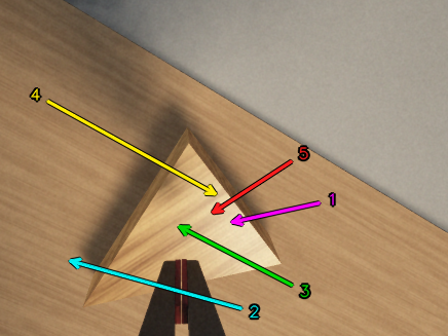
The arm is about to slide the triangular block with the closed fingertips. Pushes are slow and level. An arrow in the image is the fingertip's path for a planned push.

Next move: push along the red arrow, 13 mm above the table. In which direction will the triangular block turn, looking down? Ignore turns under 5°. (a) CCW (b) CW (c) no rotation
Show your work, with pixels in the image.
The push goes from (291, 161) to (213, 212).
In the image, it goes mostly left.
The center of mass is at (183, 228).
The push's line passes through the center of mass.
Pushing left, through the center of mass, slides it with almost no turn.
Answer: c
